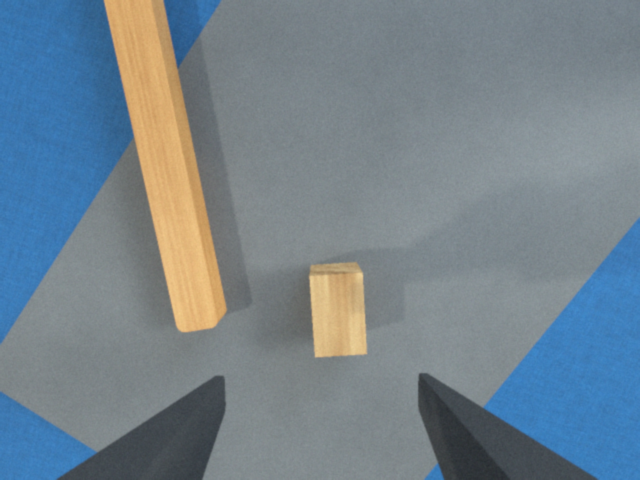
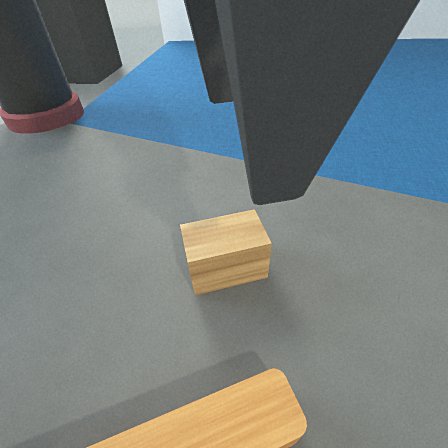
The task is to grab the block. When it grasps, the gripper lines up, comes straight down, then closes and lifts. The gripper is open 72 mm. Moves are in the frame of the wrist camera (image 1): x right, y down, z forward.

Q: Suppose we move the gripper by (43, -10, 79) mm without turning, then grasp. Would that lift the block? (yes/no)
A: no
